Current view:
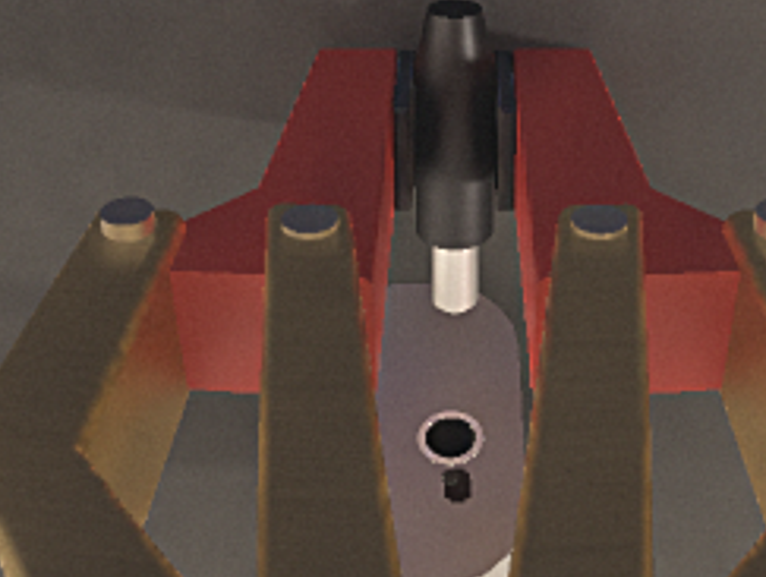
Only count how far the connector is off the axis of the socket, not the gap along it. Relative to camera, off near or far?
Far
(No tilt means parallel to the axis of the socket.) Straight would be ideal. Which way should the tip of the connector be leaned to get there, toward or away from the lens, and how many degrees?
Away from the lens, 14°
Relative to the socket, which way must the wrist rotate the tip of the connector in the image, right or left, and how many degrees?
Right, 2 degrees
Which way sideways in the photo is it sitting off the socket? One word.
right
